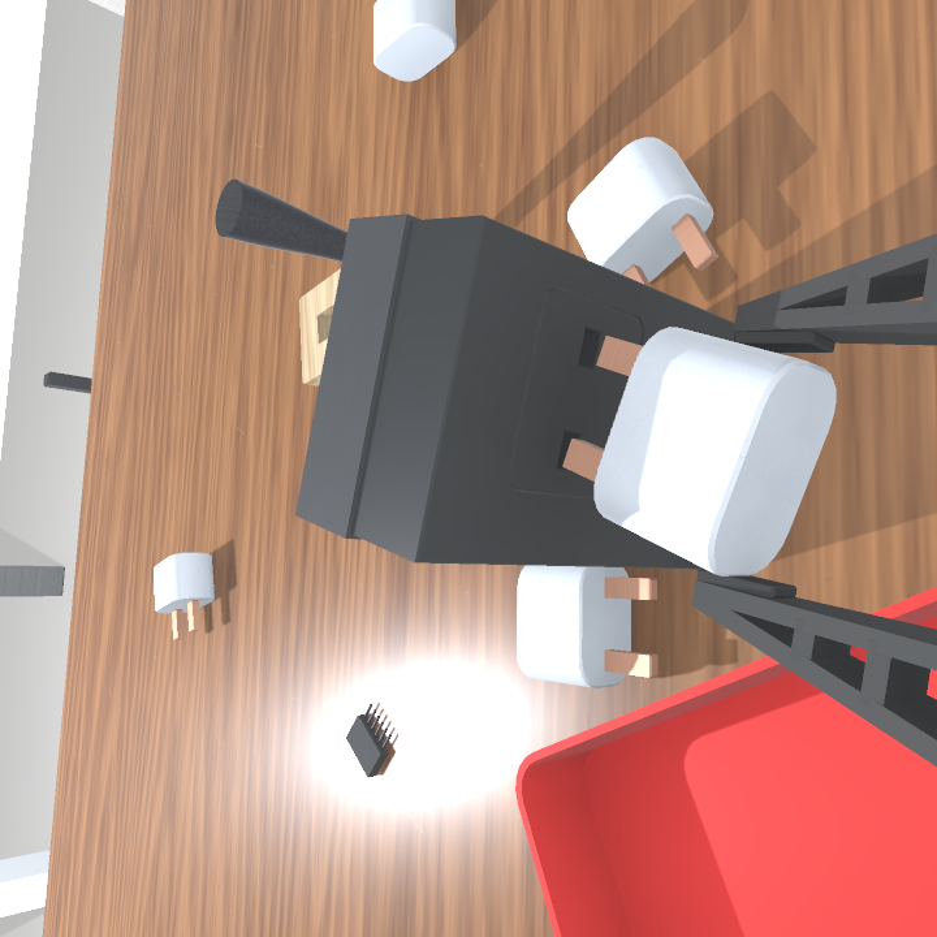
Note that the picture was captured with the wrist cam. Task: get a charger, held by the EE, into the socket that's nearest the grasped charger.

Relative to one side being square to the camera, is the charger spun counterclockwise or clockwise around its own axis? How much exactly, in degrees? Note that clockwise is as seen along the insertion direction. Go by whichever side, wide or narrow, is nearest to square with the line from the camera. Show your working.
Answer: Across its tip, its midline runs from (567, 466) to (610, 337)
Square to the camera, that would run from (563, 466) to (613, 338)
So it's rolled about 5° counterclockwise
Answer: 5 degrees counterclockwise

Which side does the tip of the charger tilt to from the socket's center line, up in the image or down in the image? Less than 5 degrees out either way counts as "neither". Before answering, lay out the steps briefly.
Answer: Tip at (588, 402)
30 mm back along its center line: (708, 448)
If it were straight, that would be at (714, 423)
The difference has a component of 25.8 px down in the image
At about 5.56 px/mm, that's 25.8 / 5.56 = 4.6 mm
Its rear end leans asin(4.6 / 30) = 9° that way, so its tip points up in the image
Answer: Up

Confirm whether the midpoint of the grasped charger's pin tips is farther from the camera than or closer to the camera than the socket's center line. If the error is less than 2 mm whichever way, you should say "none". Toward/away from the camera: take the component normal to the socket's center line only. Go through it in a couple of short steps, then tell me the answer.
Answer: Tip at (588, 402), socket at (580, 399)
Gap along the axis ≈ 3.1 mm
Pushed straight in, it lands at (577, 401)
Its miss has a component of 2.8 px closer to the camera
Scale that way ≈ 3.14 px/mm
Offset = 2.8 / 3.14 = 0.9 mm
Answer: none

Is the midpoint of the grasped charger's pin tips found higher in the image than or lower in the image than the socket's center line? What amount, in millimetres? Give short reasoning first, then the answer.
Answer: Tip at (588, 402), socket at (580, 399)
Gap along the axis ≈ 3.1 mm
Pushed straight in, it lands at (577, 401)
Its miss has a component of 1.6 px down in the image
Scale that way ≈ 4.76 px/mm
Offset = 1.6 / 4.76 = 0.3 mm
Answer: 0.3 mm lower
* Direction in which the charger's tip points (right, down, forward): [-0.62, -0.33, 0.71]
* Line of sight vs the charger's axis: 50 degrees
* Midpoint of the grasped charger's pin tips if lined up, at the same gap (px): (591, 401)
